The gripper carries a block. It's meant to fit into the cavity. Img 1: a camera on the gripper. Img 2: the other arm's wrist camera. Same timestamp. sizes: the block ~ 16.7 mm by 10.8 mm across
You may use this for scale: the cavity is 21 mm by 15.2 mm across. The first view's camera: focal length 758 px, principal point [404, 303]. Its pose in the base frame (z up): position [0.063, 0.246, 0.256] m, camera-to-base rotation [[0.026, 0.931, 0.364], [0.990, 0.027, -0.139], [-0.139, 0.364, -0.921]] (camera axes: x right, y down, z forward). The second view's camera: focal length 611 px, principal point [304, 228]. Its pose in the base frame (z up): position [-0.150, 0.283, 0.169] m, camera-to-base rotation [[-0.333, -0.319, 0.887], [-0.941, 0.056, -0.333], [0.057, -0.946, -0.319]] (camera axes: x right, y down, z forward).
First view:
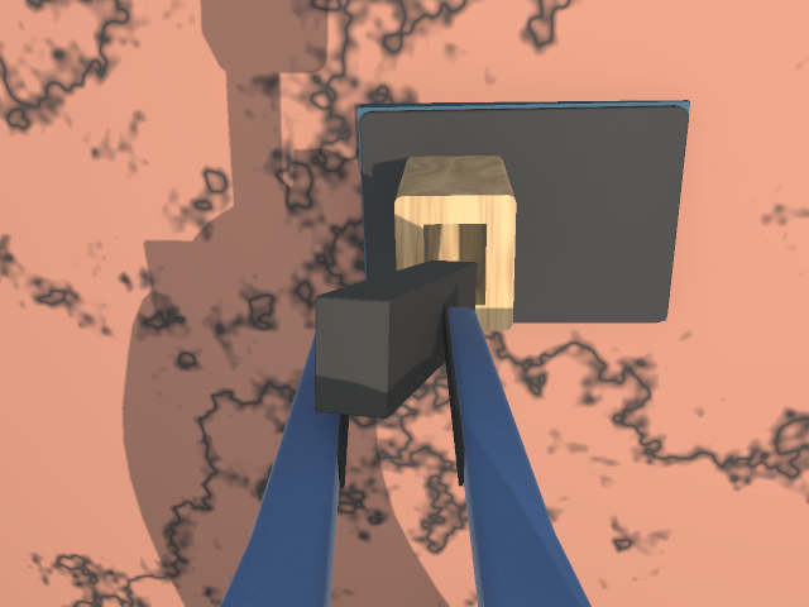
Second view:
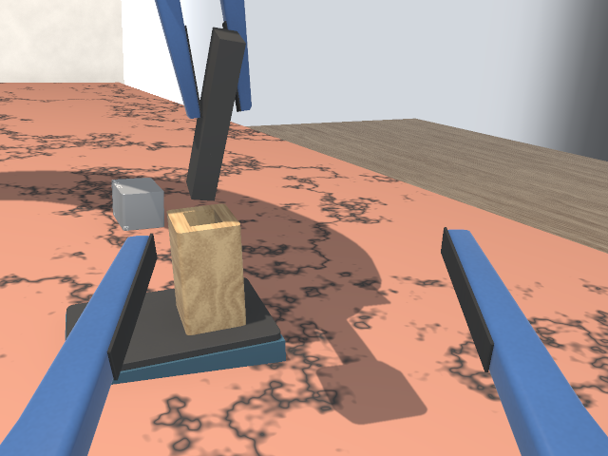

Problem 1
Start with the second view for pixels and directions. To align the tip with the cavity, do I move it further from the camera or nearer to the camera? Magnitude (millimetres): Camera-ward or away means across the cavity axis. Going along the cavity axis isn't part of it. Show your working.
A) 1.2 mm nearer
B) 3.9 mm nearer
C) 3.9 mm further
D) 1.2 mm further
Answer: The second view: tip at [200, 191], cavity at [202, 217]
The first view: tip at [453, 296], cavity at [455, 265]
Let g be the gap along the axis, d the offset away from the second view's camera, and s the offset to the right in the second view
s ≈ -0.1 mm
In the second view it looks 12.1 mm out along the axis: 0.95 g + 0.32 d = 12.1
In the first view it looks 7.3 mm out along the axis: 0.32 g + 0.94 d - 0.16 s = 7.3
Solving: g = 11.4 mm, d = 3.9 mm
Answer: B
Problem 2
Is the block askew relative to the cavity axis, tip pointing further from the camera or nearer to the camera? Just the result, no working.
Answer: Further
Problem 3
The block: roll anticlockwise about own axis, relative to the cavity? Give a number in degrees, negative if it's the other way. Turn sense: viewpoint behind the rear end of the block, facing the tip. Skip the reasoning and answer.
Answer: -1
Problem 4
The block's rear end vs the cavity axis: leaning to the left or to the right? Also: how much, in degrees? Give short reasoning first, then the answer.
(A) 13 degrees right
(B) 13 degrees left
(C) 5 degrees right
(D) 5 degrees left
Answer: Tip at [200, 191]
50 mm back along its center line: [218, 90]
If it were straight, that would be at [191, 83]
The difference has a component of 26.5 px to the right
At about 2.32 px/mm, that's 26.5 / 2.32 = 11.4 mm
Its rear end leans asin(11.4 / 50) = 13° that way, so its tip points to the left
Answer: A
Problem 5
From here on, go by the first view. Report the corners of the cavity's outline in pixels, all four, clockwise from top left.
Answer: [423, 224], [486, 223], [485, 305], [424, 305]
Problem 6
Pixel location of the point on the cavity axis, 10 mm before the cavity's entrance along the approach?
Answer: [455, 279]
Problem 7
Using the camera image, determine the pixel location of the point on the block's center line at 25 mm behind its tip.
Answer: [429, 310]
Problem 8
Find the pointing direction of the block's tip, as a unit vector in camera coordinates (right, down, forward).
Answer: [0.25, -0.12, 0.96]
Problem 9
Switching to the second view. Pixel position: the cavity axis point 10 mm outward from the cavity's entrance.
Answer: [200, 197]
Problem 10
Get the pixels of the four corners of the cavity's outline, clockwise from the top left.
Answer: [182, 212], [213, 208], [223, 222], [189, 226]
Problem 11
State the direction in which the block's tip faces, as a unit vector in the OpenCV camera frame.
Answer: [-0.24, 0.84, 0.48]
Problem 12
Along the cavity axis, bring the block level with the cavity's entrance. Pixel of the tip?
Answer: [201, 214]
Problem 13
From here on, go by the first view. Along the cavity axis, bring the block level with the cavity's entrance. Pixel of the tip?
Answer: [453, 280]
